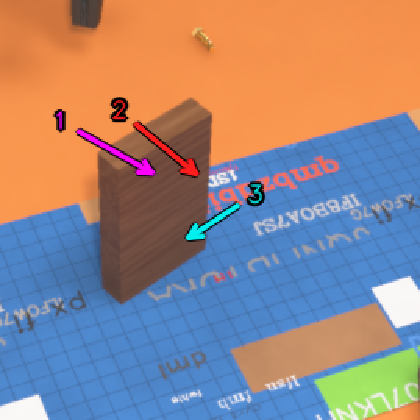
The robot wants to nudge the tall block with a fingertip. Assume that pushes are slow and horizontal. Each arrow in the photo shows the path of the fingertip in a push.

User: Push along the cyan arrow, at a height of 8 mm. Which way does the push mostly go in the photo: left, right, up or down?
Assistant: left

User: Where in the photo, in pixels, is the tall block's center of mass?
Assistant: [155, 204]

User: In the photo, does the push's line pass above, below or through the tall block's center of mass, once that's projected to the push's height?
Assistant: Through it

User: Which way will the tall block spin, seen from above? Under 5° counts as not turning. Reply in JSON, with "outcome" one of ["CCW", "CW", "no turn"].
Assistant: {"outcome": "no turn"}
